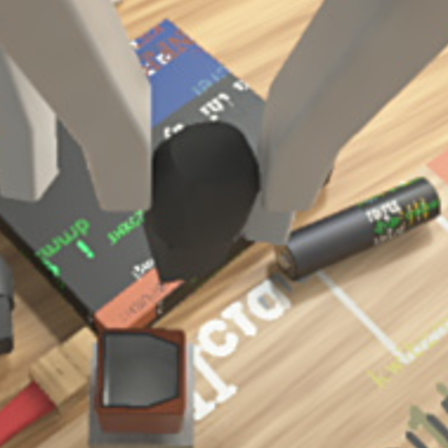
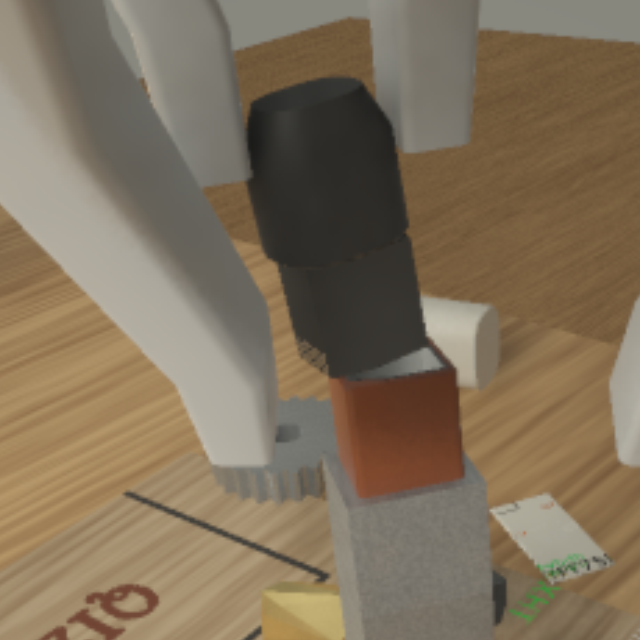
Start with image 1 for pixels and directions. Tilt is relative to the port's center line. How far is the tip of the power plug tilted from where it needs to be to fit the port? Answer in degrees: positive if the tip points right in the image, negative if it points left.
-5.4°
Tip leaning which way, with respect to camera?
Toward the camera.
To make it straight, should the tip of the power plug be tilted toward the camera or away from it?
The tip should be tilted 4.3° away from the camera.
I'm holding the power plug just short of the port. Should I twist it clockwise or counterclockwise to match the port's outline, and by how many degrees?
Clockwise, 15.6 degrees.
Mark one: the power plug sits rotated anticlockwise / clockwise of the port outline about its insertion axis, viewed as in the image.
anticlockwise
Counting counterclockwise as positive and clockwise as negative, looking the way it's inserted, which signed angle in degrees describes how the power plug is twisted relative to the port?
15.6°
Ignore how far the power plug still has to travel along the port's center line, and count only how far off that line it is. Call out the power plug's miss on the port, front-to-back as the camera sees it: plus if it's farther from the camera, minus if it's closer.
+24.0 mm
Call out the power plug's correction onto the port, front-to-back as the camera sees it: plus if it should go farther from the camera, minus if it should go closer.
-24.0 mm
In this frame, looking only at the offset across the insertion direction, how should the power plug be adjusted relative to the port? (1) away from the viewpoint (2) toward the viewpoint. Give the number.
2
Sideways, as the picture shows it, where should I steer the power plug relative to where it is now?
Further left
